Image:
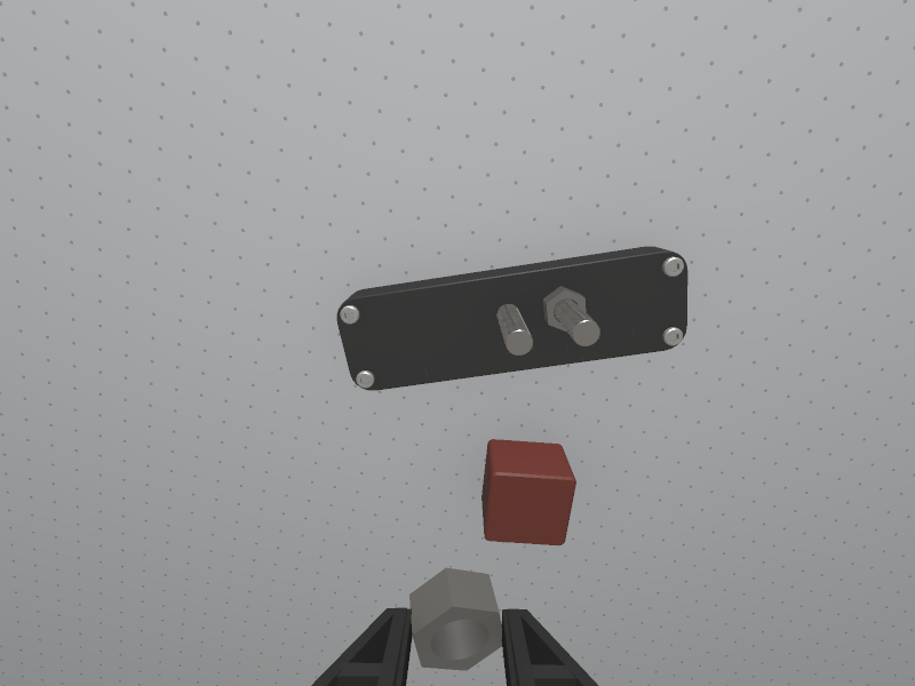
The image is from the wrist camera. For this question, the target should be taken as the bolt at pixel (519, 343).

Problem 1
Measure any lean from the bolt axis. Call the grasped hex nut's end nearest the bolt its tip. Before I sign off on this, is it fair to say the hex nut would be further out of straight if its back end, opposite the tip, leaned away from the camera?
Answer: Yes
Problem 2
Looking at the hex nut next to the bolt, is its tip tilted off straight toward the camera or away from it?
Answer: Its tip is tilted off toward the camera.
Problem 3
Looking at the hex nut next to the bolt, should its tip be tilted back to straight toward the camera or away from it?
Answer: Its tip should be tilted back away from the camera.
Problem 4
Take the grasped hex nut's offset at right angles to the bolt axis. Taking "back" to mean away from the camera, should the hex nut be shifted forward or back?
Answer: forward
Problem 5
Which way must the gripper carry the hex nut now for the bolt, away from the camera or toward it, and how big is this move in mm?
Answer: Toward the camera, 19 mm.
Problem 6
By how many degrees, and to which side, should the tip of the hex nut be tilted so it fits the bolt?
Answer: 9° to the right
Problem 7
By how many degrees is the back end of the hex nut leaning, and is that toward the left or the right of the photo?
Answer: 9°, toward the right.
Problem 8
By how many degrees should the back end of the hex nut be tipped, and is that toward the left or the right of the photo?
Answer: 9°, toward the left.
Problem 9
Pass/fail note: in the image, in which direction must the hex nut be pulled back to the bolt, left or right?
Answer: Right
